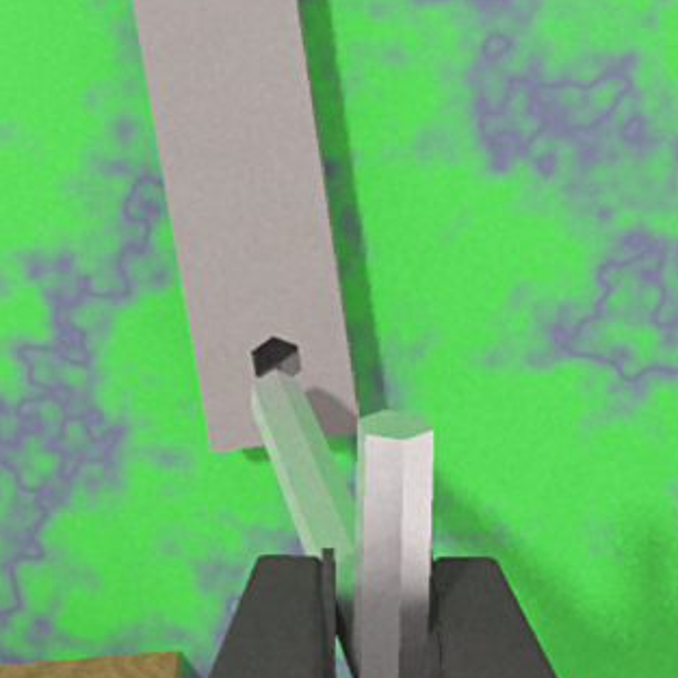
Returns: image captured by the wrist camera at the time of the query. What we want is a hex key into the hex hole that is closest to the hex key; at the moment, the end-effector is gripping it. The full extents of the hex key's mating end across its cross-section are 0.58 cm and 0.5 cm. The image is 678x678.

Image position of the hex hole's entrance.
(276, 361)
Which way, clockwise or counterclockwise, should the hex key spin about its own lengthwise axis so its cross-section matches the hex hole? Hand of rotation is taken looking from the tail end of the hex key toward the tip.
counterclockwise
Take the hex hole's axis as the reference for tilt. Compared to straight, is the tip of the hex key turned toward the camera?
No
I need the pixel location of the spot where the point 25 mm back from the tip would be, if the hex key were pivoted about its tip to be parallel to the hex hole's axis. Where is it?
(267, 501)
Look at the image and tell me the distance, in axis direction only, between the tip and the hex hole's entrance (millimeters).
9
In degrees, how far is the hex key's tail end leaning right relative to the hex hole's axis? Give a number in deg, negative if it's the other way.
10
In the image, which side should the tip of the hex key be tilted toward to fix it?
Right
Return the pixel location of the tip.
(274, 393)
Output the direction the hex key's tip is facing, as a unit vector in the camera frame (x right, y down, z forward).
[-0.19, -0.23, 0.95]
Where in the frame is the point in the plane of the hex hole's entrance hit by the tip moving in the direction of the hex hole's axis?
(276, 361)
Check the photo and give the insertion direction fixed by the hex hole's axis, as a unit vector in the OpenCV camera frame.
[-0.01, -0.26, 0.96]
